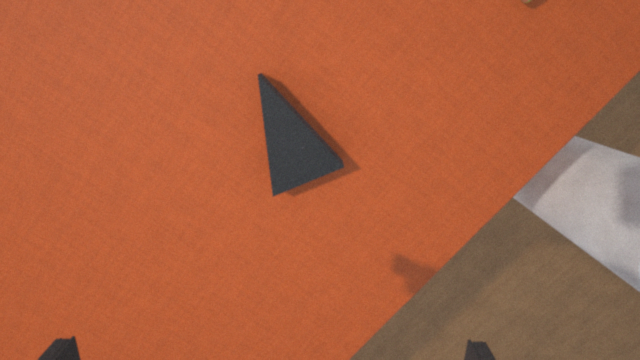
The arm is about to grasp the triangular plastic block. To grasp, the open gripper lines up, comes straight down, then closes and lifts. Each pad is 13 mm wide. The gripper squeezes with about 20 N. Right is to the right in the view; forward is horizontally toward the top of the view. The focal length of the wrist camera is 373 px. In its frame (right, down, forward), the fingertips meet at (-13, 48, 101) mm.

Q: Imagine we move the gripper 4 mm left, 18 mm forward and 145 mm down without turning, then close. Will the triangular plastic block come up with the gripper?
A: Yes.
